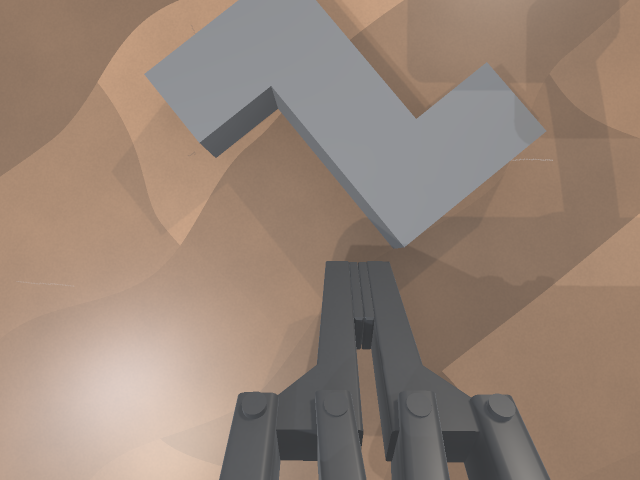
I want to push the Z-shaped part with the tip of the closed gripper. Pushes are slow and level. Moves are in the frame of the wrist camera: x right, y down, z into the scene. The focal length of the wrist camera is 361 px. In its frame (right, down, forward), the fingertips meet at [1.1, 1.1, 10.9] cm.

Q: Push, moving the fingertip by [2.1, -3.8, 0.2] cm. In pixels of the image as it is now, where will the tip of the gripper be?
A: [424, 152]

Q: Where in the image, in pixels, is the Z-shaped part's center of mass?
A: [341, 113]

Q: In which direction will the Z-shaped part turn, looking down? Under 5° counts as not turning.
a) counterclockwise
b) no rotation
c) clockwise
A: a
